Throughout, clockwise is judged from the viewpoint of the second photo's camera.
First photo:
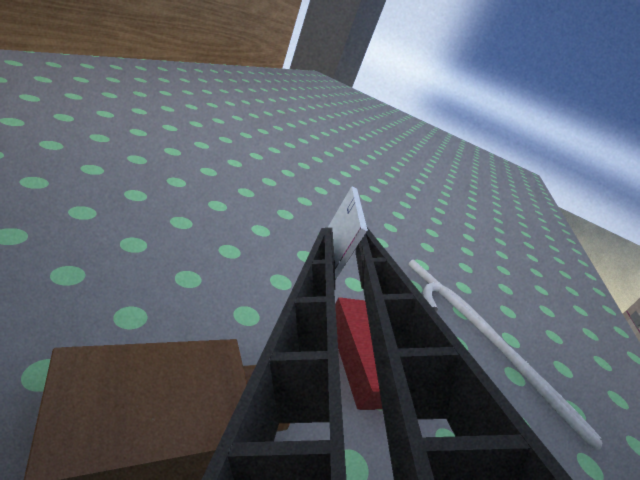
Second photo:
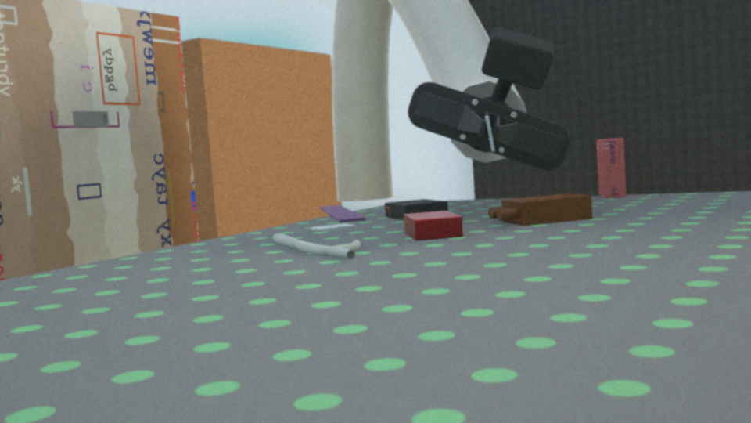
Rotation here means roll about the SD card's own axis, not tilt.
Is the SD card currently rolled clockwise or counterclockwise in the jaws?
counterclockwise

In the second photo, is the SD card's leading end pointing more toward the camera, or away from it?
toward
